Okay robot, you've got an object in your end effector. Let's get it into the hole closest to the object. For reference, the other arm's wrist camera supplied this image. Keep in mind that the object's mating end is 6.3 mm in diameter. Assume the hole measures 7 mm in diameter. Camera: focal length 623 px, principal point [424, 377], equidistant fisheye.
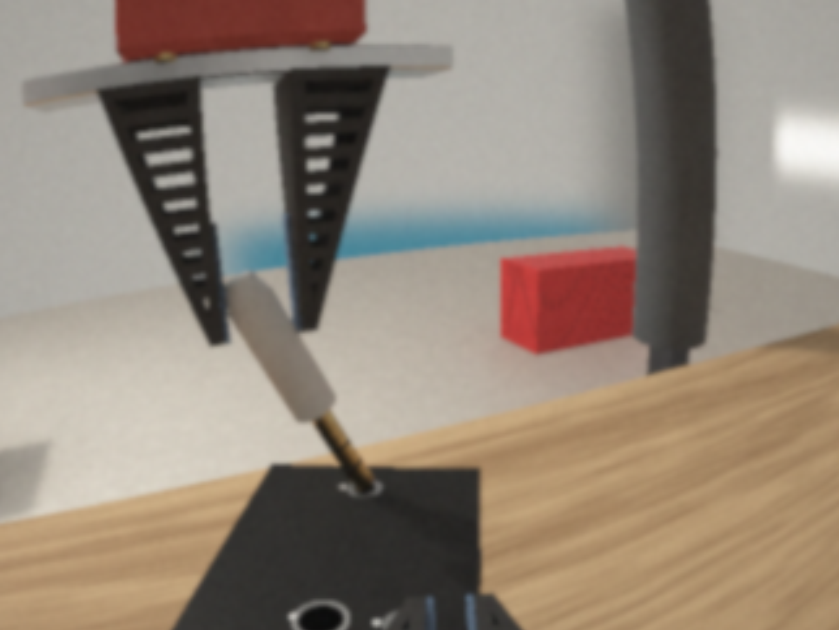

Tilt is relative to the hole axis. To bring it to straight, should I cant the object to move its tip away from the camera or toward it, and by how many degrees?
Tip toward the camera, 6.4°
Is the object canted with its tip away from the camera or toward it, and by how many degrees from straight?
Tip away from the camera, 6.4°
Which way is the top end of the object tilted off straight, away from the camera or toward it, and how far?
Toward the camera, 6.4 degrees
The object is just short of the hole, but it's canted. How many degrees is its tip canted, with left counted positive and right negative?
-22.9°
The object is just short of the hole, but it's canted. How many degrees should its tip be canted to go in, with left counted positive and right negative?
+22.9°
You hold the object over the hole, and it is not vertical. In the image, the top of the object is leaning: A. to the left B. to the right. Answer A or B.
A
